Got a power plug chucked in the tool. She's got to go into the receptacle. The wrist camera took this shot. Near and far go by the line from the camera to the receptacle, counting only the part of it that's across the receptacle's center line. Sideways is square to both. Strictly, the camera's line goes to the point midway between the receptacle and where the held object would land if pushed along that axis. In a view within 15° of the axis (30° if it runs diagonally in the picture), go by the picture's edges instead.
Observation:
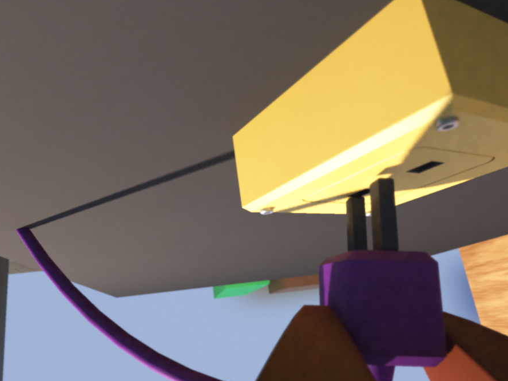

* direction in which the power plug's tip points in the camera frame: [0.03, -0.96, 0.26]
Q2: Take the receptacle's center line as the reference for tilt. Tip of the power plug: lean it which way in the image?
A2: Left
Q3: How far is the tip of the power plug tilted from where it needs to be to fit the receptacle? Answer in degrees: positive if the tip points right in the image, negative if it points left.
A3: +9°
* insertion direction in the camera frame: [-0.12, -0.94, 0.32]
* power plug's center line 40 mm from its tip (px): (375, 340)
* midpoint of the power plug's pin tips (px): (366, 190)
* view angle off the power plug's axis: 77°
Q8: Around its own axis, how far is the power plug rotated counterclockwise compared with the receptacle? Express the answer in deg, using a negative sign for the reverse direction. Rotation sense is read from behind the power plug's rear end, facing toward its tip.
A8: +28
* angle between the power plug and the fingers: 61°
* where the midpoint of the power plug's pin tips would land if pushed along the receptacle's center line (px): (365, 185)
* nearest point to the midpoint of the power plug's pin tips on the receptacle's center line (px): (392, 185)
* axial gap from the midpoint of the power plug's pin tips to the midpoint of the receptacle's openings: 1.3 mm
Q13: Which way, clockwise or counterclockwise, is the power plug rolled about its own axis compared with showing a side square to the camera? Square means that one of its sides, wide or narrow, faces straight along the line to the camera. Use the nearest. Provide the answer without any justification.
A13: clockwise
